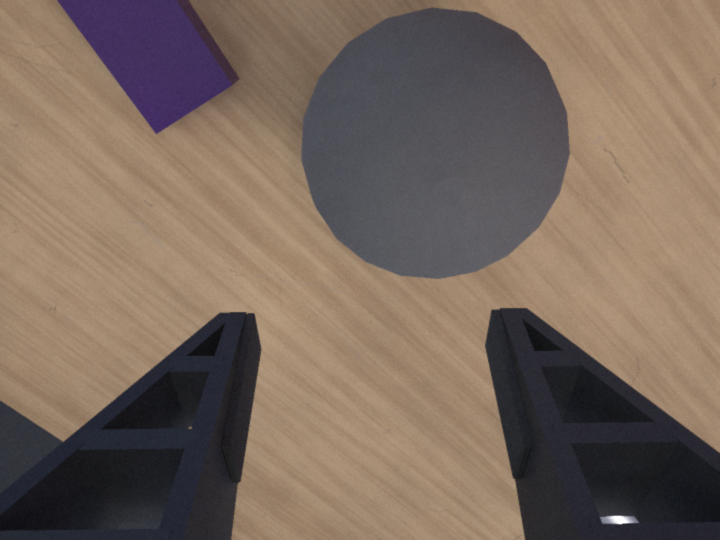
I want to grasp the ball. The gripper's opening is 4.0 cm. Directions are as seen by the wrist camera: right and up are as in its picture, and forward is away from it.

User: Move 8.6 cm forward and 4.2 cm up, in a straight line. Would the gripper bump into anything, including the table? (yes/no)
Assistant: yes

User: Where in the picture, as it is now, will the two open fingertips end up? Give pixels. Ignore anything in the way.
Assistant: [304, 170] and [430, 167]

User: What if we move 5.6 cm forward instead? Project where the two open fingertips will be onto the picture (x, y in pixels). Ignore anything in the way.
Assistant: [293, 309] and [443, 307]
